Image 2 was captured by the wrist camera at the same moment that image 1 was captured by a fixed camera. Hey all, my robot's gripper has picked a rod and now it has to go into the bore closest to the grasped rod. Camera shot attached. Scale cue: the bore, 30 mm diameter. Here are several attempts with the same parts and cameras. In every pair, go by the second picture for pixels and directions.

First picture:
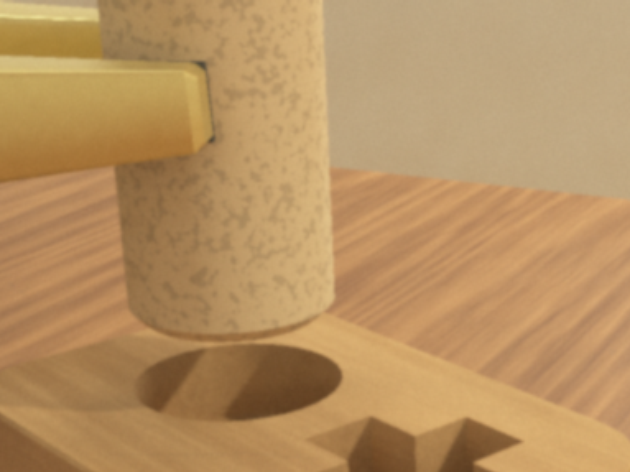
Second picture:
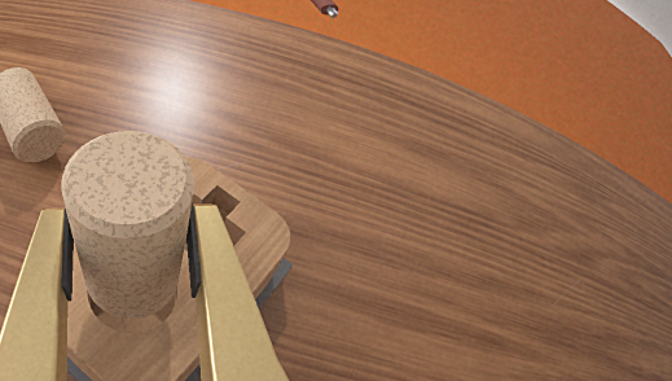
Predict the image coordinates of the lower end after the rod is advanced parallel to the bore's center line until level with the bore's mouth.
(132, 290)

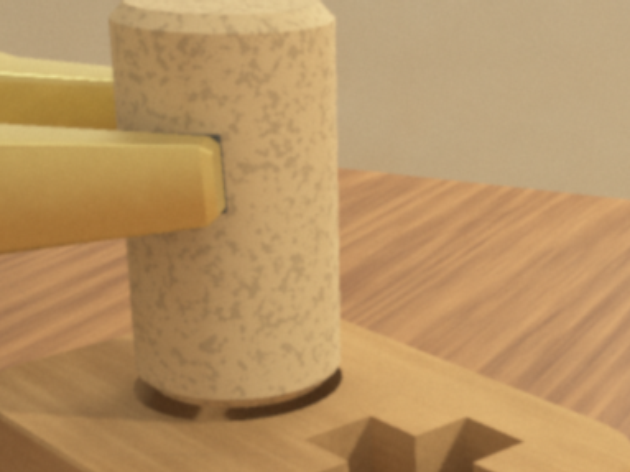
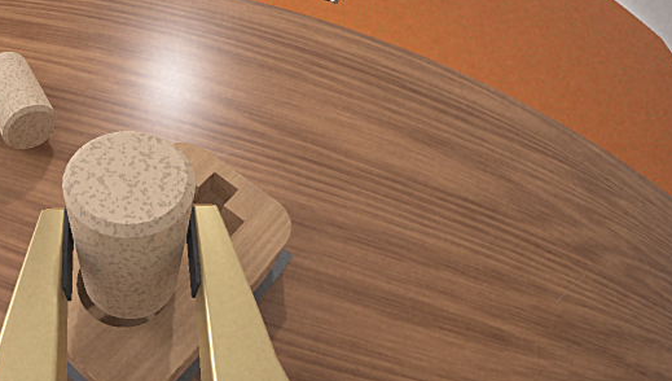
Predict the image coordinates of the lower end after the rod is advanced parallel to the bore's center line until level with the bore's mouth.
(130, 279)

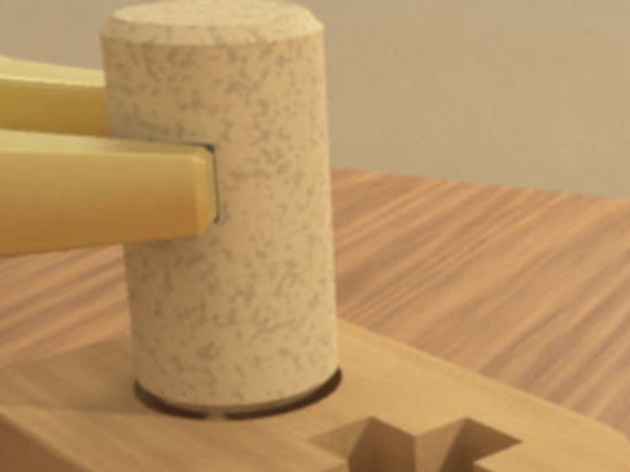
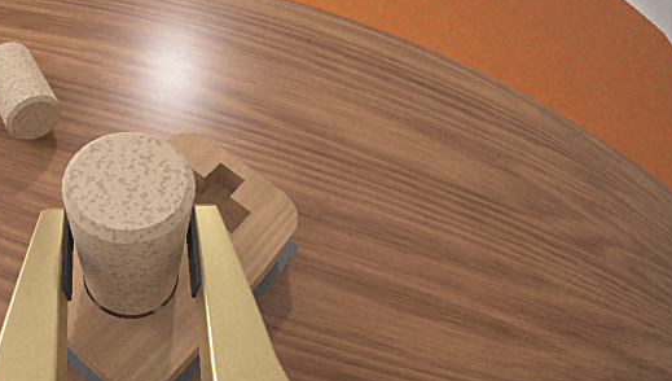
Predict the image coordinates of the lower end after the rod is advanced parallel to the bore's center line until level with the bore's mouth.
(130, 272)
